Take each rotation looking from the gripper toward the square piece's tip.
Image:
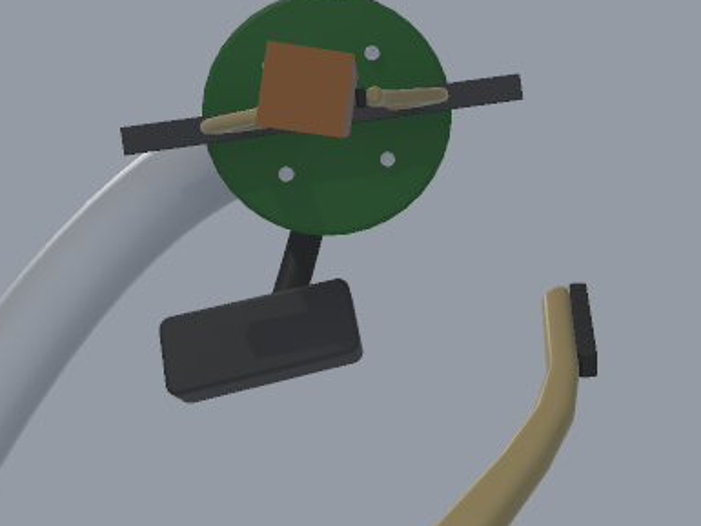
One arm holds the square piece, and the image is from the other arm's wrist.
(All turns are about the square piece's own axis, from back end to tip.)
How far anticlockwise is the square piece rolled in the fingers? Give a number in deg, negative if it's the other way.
16
